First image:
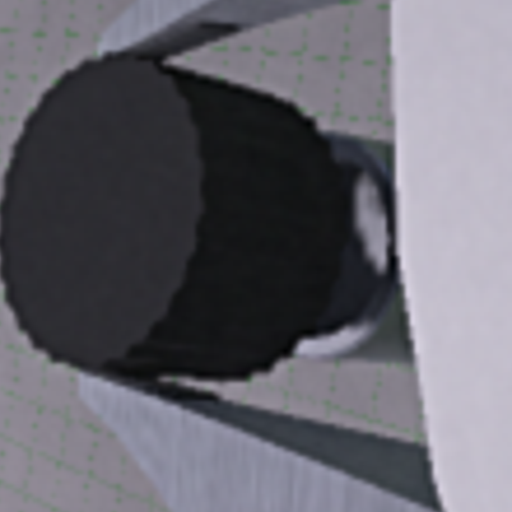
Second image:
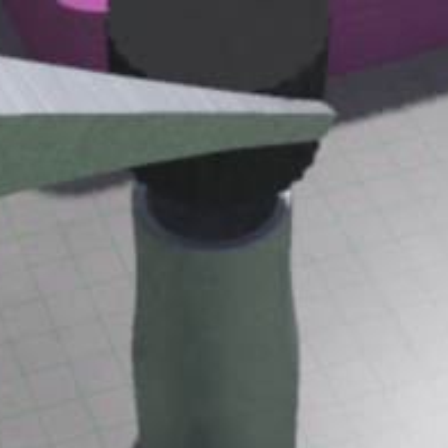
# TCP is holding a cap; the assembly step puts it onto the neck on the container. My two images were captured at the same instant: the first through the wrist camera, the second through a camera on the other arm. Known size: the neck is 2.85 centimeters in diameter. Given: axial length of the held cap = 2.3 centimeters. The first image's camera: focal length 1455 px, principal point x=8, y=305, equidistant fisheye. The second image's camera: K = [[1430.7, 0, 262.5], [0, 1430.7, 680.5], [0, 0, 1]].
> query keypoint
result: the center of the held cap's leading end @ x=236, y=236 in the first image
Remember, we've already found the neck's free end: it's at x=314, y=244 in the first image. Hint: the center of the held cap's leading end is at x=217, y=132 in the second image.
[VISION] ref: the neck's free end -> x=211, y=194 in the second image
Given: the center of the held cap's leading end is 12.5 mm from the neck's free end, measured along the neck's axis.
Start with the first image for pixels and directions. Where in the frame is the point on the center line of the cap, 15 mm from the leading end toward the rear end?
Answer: x=142, y=218
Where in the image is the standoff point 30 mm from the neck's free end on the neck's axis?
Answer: x=132, y=224
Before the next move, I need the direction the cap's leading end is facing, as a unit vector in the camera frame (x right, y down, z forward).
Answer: [0.80, 0.10, 0.59]
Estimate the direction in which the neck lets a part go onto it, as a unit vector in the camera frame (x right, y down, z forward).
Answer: [0.80, 0.05, 0.59]
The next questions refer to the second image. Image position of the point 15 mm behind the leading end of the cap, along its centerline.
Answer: x=218, y=57
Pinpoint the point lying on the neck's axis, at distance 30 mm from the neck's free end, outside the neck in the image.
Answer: x=208, y=42
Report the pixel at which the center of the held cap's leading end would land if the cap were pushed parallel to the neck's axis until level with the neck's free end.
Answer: x=218, y=192
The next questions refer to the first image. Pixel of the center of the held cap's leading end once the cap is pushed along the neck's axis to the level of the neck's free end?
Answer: x=306, y=244
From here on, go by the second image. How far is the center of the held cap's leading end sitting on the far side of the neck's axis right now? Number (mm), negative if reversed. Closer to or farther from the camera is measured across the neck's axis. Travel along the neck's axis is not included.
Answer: 0.6
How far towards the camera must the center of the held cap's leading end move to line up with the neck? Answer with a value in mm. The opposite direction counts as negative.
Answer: 0.6
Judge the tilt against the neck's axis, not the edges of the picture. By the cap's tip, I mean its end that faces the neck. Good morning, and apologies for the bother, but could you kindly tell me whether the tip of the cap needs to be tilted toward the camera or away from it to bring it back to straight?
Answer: Toward
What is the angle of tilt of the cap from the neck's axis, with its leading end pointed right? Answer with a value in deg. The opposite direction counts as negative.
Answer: -1
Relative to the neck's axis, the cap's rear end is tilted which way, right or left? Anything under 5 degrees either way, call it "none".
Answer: none
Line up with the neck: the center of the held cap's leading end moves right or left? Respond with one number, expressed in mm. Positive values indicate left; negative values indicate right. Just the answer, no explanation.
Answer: 1.1
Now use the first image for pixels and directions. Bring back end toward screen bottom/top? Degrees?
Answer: Toward screen bottom, 3°
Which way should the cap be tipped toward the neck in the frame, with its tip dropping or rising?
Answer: rising
